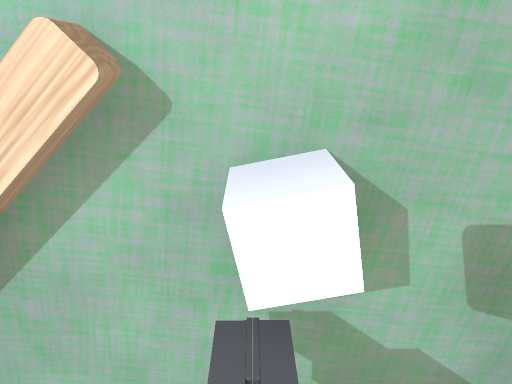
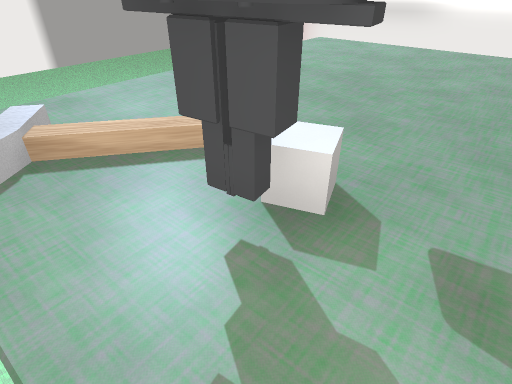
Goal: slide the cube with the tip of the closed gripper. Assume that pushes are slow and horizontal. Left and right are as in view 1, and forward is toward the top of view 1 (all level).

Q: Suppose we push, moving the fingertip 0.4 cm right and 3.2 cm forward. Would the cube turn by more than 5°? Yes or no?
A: Yes

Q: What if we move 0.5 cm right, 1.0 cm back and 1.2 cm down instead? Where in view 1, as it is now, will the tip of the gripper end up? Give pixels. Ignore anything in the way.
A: [264, 326]

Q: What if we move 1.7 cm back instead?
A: [252, 361]

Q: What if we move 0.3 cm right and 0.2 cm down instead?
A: [260, 326]
